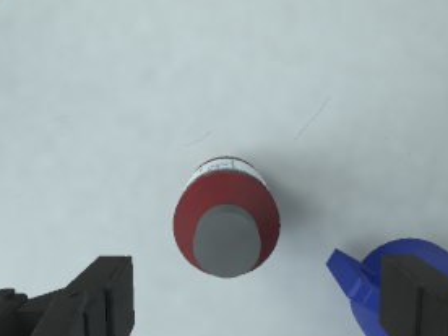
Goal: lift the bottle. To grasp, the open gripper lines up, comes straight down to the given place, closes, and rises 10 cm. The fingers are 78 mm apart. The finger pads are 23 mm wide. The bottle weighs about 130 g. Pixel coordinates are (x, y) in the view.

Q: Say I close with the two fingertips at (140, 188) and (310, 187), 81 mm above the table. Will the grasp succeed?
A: No
